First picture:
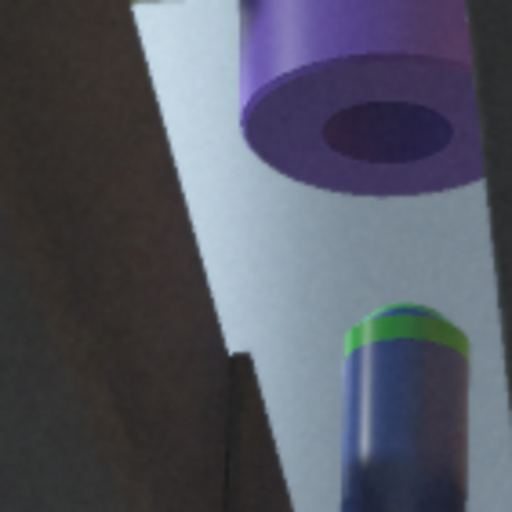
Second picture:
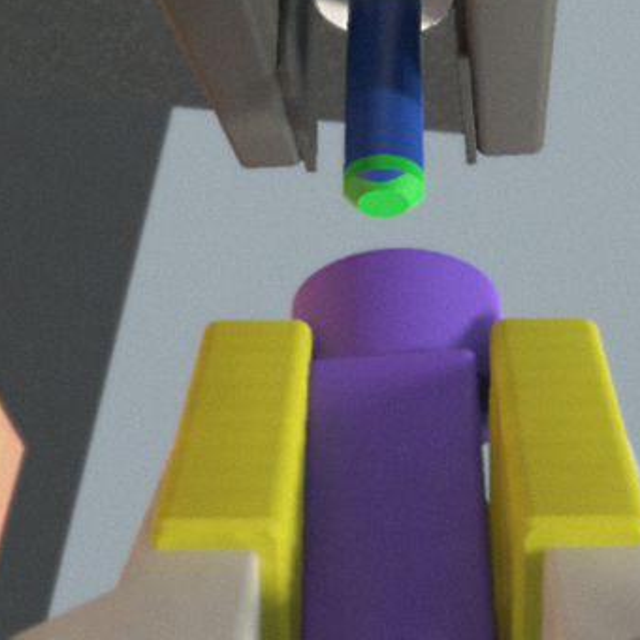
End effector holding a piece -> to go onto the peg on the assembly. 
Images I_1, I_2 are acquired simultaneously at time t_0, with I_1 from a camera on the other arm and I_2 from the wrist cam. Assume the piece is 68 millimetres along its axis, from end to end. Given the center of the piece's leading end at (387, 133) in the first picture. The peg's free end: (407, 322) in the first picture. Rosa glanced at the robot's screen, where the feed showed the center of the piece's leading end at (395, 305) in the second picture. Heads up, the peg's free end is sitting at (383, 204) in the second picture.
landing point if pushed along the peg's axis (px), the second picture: (395, 192)
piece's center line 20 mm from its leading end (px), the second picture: (404, 582)
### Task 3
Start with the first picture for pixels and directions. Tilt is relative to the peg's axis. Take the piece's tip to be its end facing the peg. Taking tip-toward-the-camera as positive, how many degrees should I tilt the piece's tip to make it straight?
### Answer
4 degrees
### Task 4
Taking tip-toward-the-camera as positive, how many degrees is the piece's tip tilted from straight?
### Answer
-4 degrees
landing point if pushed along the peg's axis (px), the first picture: (383, 308)
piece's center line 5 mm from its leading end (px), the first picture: (386, 39)
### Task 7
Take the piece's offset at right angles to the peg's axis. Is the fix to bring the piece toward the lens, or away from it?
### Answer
Away from the lens, 1.4 mm.
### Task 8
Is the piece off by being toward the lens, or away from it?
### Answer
Toward the lens, 1.4 mm.
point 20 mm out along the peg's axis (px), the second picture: (382, 456)
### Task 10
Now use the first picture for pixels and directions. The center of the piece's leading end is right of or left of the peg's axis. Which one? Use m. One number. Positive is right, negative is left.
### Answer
-0.0012
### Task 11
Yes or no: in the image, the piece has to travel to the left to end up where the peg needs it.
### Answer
No
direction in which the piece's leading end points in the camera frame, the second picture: [-0.04, -0.70, 0.71]
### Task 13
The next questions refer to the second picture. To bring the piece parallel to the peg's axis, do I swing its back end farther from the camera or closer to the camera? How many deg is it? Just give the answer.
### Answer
farther, 4 deg
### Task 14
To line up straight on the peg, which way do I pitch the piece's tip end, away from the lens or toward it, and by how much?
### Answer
Toward the lens, 4°
